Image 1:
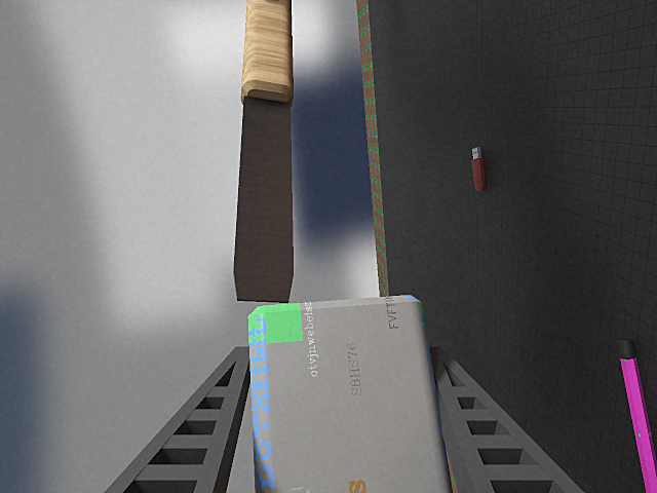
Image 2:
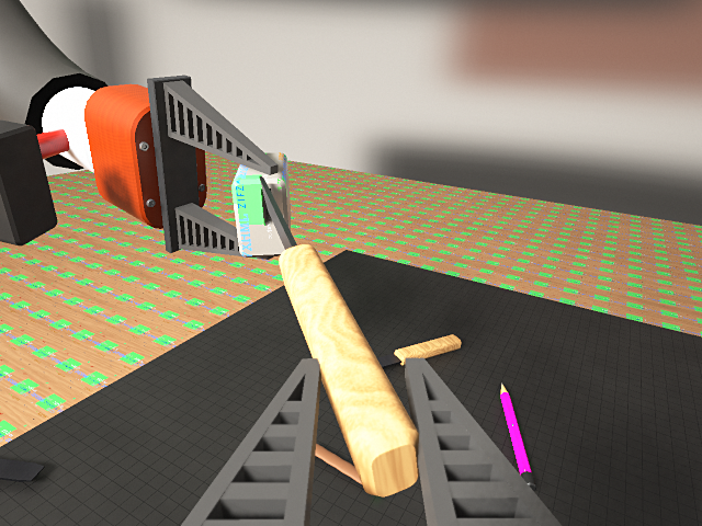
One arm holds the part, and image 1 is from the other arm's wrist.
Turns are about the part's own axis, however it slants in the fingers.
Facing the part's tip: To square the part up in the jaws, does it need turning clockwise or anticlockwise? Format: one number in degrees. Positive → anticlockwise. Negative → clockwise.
8
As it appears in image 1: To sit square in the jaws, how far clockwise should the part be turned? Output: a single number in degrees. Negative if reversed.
-8
